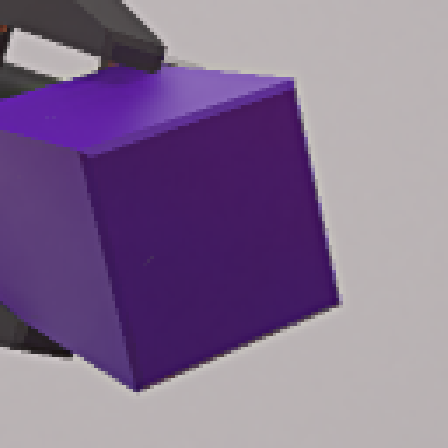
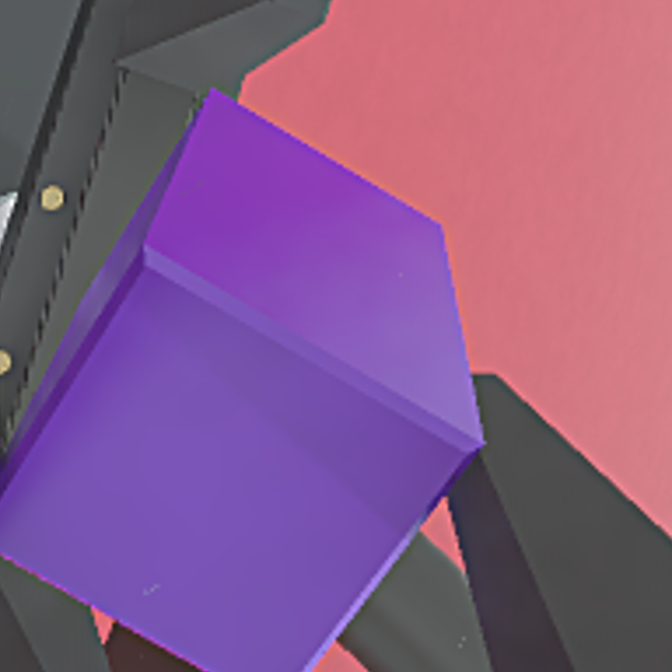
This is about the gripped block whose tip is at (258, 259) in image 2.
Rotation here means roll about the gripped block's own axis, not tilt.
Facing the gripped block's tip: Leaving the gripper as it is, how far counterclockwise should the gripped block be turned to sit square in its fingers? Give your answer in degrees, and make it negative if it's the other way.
-30
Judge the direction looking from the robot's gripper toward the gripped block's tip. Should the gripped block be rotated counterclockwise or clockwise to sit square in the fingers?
counterclockwise
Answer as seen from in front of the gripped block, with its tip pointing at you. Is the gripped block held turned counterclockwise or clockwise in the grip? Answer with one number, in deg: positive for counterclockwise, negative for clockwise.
+30
